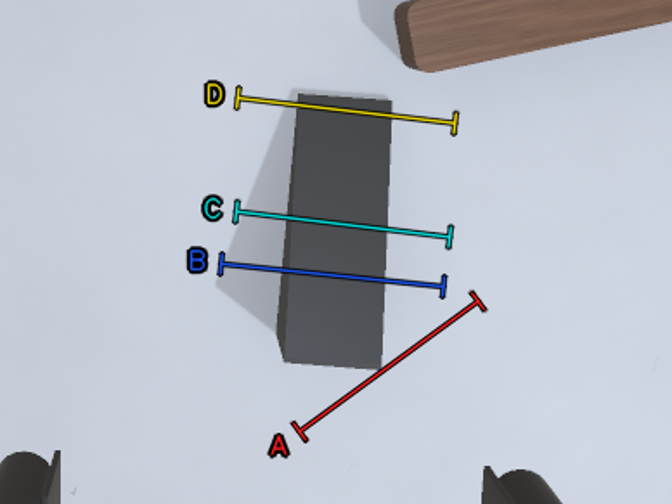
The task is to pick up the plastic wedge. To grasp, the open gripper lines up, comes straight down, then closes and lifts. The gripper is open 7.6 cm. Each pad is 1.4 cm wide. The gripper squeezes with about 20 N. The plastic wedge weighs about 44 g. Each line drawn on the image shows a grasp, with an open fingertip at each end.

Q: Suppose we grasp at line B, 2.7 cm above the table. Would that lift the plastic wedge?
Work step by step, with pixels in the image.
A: Open fingertips: (221, 263) and (443, 286)
Way in: clear.
Between the pads: nothing. They close 0.4 cm short of it.
Answer: No
